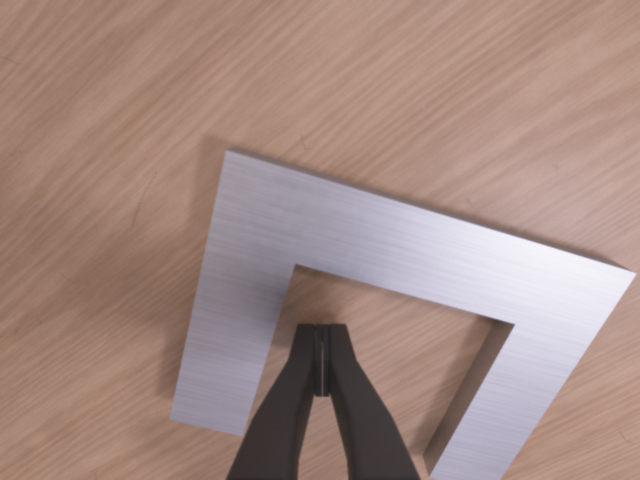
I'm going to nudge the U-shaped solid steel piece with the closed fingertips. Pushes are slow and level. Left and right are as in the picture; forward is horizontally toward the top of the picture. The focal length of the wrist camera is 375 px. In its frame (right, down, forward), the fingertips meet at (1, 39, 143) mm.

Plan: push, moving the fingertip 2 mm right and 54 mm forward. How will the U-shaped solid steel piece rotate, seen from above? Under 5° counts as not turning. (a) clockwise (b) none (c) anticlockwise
a

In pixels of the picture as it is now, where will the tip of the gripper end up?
(327, 203)

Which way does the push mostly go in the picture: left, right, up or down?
up
